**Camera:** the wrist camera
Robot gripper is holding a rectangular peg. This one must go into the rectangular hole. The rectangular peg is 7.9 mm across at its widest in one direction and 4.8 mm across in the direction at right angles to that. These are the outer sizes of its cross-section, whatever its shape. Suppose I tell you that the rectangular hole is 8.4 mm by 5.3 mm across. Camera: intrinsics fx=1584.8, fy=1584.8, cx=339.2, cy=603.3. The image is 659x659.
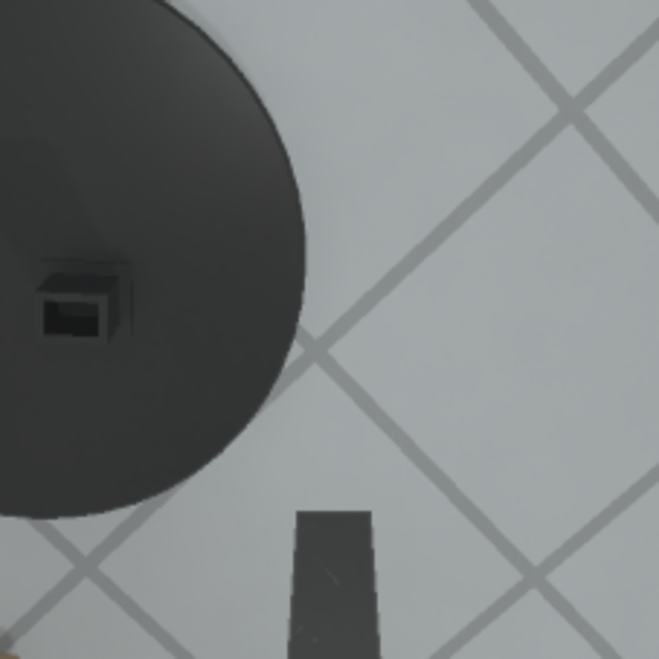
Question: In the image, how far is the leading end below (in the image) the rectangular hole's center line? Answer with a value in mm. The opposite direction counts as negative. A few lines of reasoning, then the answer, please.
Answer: Leading end at (333,532), rectangular hole at (71,319)
Gap along the axis ≈ 81.8 mm
Pushed straight in, it lands at (333,352)
Its miss has a component of 33.5 px down in the image
Scale that way ≈ 6.44 px/mm
Offset = 33.5 / 6.44 = 5.2 mm
Answer: +5.2
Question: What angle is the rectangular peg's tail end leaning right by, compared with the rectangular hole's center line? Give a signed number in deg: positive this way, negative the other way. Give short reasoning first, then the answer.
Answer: Leading end at (333,532)
30 mm back along its center line: (334,647)
If it were straight, that would be at (334,647)
The difference has a component of 0.0 px right
At about 11.23 px/mm, that's 0.0 / 11.23 = 0.0 mm
Its tail end leans asin(0.0 / 30) = 0° that way
Answer: 0
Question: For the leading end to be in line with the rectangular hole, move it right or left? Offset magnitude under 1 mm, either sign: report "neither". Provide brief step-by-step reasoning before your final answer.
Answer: Leading end at (333,532), rectangular hole at (71,319)
Gap along the axis ≈ 81.8 mm
Pushed straight in, it lands at (333,352)
Its miss has a component of 261.2 px right
Scale that way ≈ 6.51 px/mm
Offset = 261.2 / 6.51 = 40.1 mm
Answer: left
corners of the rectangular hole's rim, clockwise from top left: (43,300), (98,303), (99,337), (44,334)
